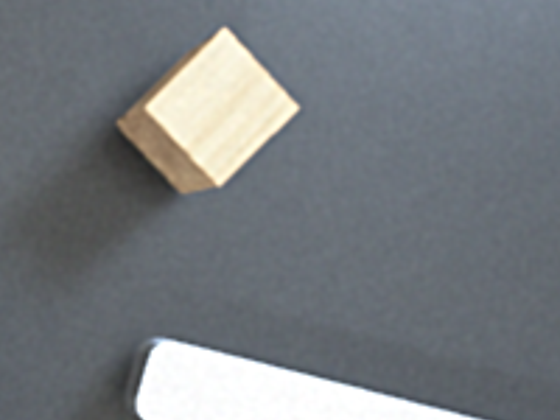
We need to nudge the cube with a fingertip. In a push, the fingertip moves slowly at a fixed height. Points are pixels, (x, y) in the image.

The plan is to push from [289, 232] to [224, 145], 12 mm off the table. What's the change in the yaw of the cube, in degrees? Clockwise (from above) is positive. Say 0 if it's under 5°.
0

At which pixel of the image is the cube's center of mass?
[202, 116]

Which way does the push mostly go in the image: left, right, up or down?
up
